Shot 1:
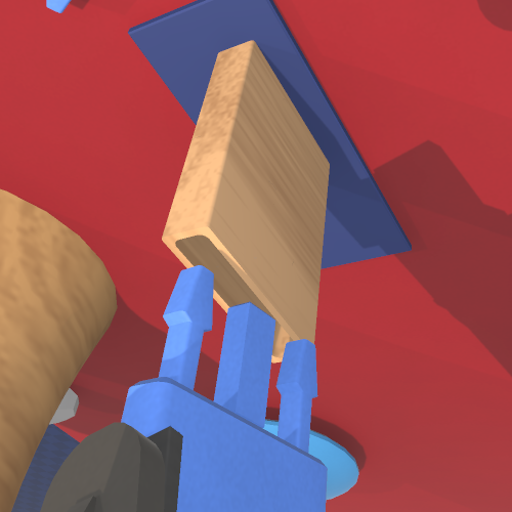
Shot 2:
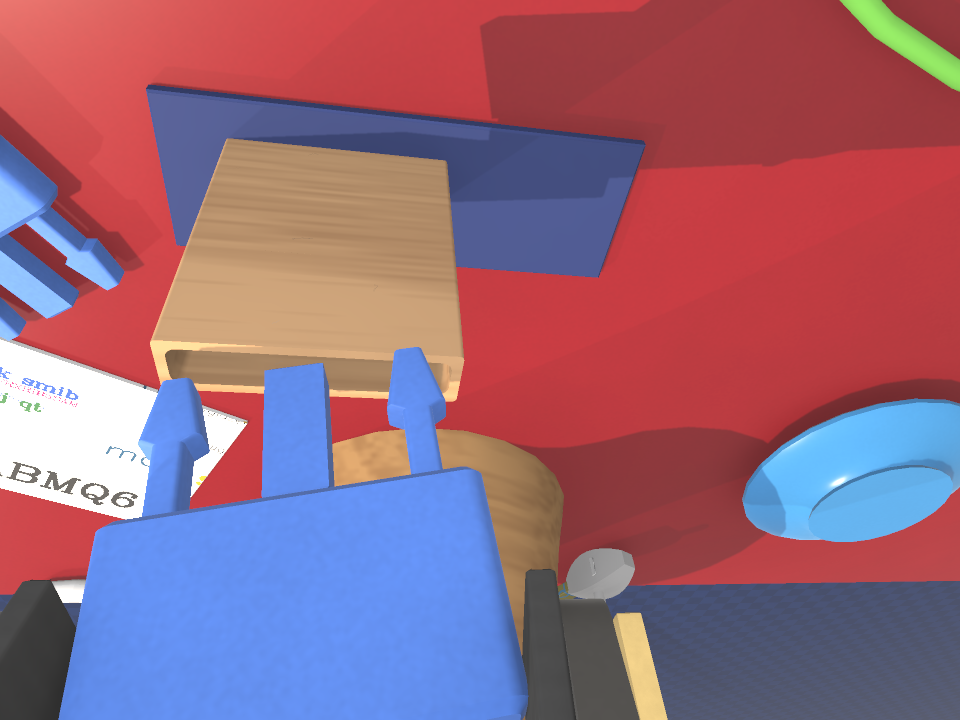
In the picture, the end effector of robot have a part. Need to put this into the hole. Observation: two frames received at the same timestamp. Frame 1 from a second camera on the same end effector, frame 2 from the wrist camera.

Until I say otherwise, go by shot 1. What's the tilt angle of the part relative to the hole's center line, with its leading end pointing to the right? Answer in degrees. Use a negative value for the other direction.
-2
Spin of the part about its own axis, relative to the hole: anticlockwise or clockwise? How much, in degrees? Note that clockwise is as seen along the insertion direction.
9° anticlockwise
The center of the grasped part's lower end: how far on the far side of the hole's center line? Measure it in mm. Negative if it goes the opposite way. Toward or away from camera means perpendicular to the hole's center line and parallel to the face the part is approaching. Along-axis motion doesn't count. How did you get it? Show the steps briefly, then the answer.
Shot 1: leading end at (252, 311), hole at (243, 301)
Shot 2: leading end at (297, 375), hole at (313, 373)
Let g be the gap along the axis, d the offset away from shot 1's camera, and s the offset to the right in shot 1
s ≈ 1.6 mm
In shot 1 it looks 1.1 mm out along the axis: 0.83 g + 0.55 d - 0.01 s = 1.1
In shot 2 it looks -1.7 mm across the axis (right is positive): 0.88 d + 0.48 s = -1.7
Solving: g = 3.2 mm, d = -2.8 mm
Answer: -2.8
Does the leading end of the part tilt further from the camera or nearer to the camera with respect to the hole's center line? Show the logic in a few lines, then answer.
If it were straight, the part would be seen about 57° from end-on
It's seen about 64° from end-on
Its tail end leans 64 - 57 = 7° further from the camera, so its leading end points nearer to the camera
Answer: Nearer
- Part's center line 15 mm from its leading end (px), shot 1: (239, 414)
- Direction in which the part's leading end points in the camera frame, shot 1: [0.12, -0.76, 0.64]
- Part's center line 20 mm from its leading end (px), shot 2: (300, 540)
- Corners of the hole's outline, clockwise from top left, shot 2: (163, 348), (453, 363), (447, 394), (171, 382)
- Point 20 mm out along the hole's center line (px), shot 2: (294, 523)
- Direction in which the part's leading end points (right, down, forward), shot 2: [-0.19, -0.74, 0.64]
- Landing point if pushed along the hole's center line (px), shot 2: (300, 354)
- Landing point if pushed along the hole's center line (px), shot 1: (255, 293)
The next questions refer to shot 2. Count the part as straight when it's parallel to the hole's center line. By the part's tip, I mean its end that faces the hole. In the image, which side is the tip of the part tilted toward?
Left
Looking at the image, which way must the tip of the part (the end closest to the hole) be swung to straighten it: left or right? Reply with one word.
right
